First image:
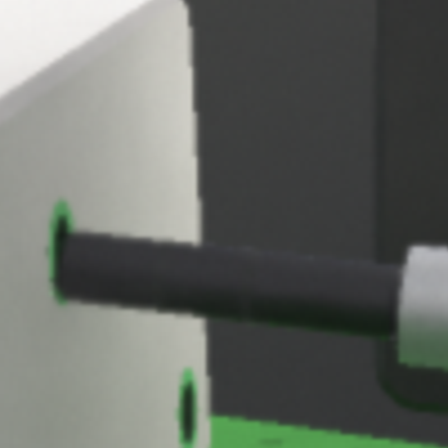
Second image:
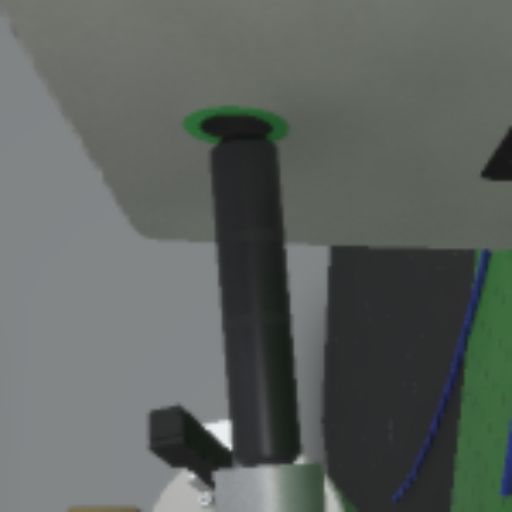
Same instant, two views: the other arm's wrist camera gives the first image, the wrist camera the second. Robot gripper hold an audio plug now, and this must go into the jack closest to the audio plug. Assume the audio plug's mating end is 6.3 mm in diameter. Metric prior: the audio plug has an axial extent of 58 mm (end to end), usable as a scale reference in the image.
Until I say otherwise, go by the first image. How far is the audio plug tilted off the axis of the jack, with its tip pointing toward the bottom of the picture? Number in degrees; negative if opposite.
-6.3

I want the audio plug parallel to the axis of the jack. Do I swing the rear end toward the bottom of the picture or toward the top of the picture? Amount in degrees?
6.3 degrees up

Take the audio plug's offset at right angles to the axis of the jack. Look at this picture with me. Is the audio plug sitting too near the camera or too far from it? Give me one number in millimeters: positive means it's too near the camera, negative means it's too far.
+2 mm

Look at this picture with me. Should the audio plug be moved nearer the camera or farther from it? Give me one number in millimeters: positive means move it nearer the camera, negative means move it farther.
-2 mm

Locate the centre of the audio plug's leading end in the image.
(59, 264)

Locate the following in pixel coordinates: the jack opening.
(62, 252)

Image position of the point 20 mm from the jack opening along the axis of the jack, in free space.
(289, 252)

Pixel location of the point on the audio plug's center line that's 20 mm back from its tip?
(288, 290)

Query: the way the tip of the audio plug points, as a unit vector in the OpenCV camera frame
[-0.93, -0.10, 0.35]

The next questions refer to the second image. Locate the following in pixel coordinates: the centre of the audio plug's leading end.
(242, 141)

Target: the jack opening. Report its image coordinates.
(236, 127)

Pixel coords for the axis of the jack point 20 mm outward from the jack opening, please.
(227, 349)

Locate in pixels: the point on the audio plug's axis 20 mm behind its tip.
(259, 357)

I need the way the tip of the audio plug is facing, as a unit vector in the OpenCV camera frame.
[-0.08, -1.00, 0.04]

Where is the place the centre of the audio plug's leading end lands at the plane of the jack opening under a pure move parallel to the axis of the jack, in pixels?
(242, 137)

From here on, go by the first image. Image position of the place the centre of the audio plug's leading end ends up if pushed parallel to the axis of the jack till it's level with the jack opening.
(55, 264)
